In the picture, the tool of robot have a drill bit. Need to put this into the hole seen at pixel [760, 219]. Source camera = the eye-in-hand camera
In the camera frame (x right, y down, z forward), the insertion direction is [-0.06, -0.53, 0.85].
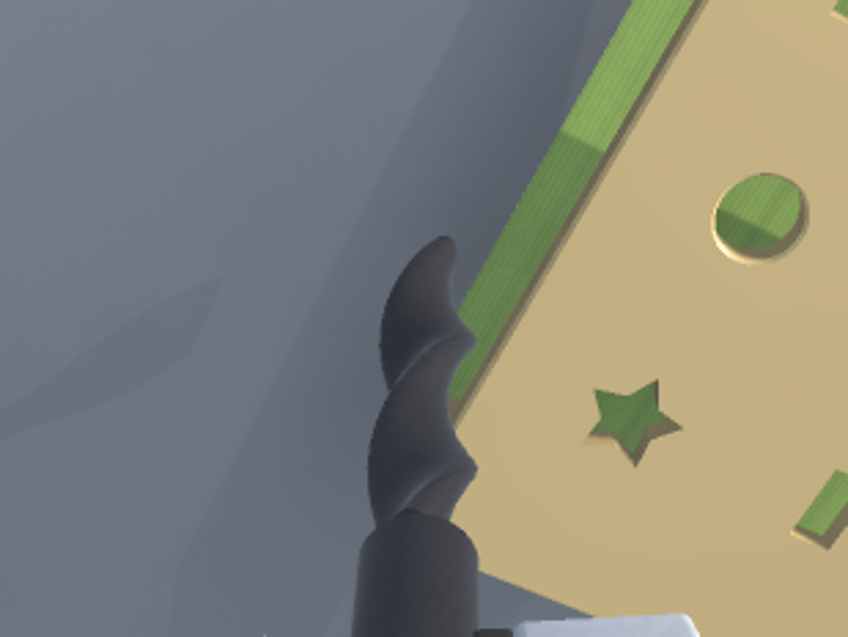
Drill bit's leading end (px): [431, 274]
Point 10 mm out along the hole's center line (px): [781, 265]
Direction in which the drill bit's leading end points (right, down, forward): [-0.01, -0.53, 0.85]
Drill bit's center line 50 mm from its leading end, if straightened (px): [451, 608]
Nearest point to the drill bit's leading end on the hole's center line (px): [778, 259]
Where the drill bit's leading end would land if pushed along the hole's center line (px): [428, 234]
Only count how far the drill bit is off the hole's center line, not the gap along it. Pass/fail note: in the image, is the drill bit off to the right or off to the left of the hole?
Off to the left
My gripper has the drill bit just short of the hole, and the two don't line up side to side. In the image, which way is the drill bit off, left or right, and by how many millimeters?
Left, 30.4 mm
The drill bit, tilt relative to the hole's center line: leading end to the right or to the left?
Right
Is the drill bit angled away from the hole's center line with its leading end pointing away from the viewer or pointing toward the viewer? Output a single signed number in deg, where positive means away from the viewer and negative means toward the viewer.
1.1
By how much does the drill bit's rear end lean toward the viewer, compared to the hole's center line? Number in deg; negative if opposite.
1.1
